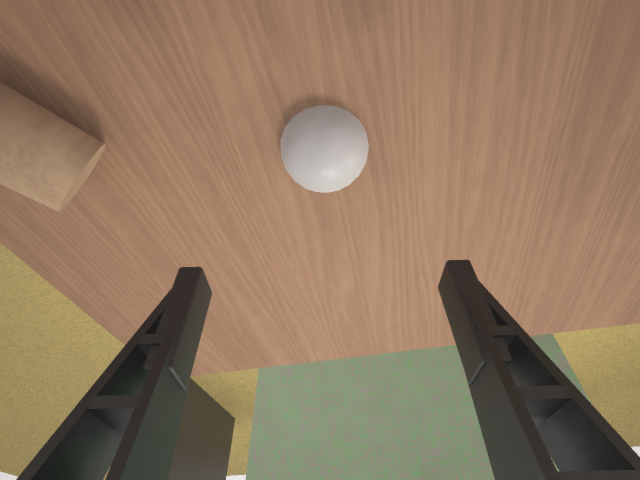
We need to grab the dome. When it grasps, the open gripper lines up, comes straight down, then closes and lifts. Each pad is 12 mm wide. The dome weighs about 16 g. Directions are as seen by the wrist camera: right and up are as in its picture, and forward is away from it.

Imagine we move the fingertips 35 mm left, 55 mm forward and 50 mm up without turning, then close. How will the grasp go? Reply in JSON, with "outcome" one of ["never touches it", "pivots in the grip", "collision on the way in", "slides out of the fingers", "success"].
{"outcome": "collision on the way in"}

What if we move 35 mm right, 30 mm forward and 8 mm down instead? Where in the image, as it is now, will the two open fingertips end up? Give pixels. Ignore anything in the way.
(312, 290) and (499, 285)

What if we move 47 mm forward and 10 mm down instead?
(239, 290) and (406, 286)
